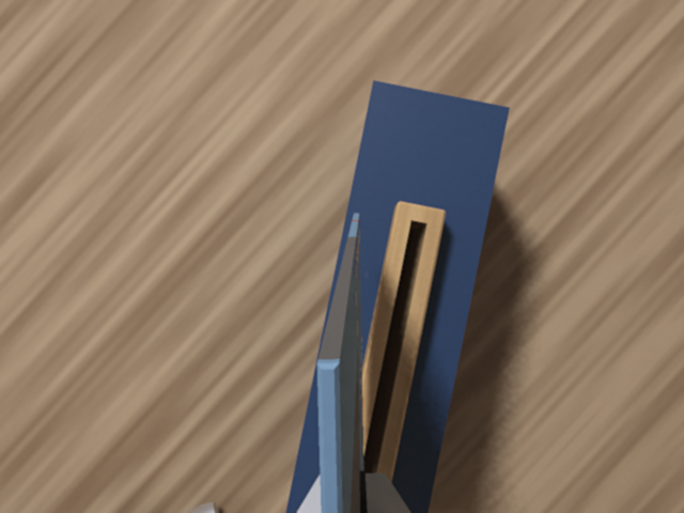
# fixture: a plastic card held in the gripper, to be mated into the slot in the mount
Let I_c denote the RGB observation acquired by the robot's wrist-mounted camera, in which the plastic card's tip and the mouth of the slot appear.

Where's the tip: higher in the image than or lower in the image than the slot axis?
higher

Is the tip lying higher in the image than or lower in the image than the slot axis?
higher

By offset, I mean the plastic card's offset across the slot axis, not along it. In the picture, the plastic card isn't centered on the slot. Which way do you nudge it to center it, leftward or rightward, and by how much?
Rightward, 5 mm

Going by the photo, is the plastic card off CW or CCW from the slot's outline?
It's off 12° CCW.

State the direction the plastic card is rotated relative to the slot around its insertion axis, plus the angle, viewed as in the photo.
counterclockwise, 12°

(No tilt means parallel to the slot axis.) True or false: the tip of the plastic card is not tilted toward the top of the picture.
False

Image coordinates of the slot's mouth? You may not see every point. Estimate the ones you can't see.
(388, 375)

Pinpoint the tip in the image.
(359, 370)

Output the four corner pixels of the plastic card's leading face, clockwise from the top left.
(354, 221), (359, 221), (364, 511), (359, 511)

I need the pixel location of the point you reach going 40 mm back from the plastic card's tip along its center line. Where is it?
(356, 477)

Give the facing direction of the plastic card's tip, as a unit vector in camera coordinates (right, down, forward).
[0.03, -0.13, 0.99]

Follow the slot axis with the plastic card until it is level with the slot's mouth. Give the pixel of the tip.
(359, 366)

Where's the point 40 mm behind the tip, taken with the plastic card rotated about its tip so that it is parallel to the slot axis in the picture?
(365, 428)
